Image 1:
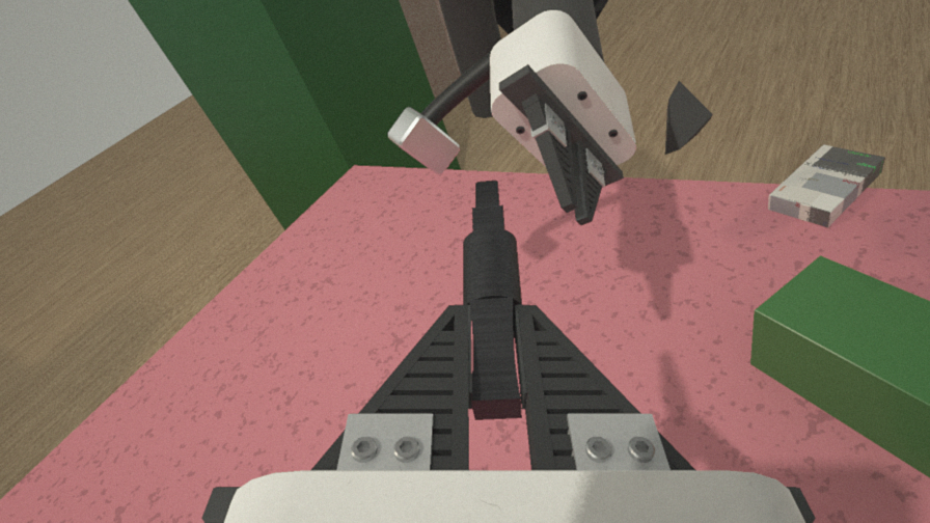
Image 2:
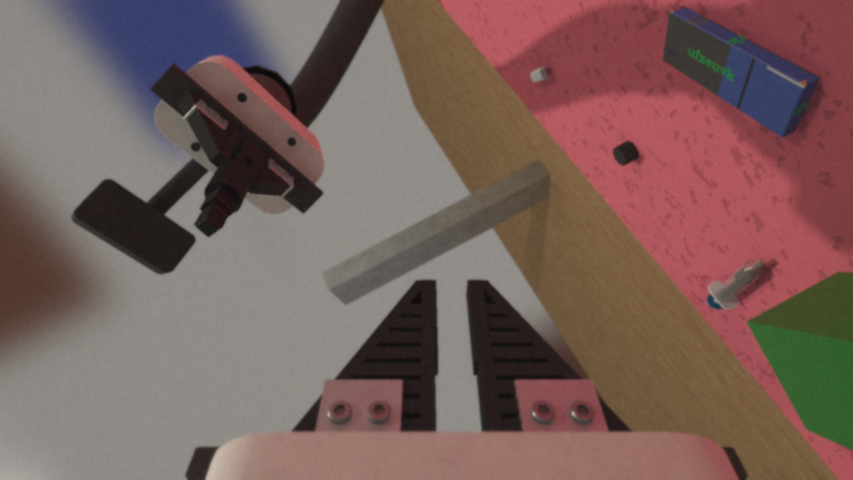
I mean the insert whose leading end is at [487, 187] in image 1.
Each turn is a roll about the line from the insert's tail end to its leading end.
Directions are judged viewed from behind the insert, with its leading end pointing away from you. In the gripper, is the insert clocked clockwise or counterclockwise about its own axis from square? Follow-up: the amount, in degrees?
Counterclockwise, 6.6 degrees

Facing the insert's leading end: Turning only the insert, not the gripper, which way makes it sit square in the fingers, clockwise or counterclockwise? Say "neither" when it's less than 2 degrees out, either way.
Counterclockwise

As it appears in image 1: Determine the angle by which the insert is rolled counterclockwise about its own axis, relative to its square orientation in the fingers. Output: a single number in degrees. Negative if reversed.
+6.6

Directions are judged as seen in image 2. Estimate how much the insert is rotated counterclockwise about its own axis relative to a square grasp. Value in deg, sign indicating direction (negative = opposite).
-6.6
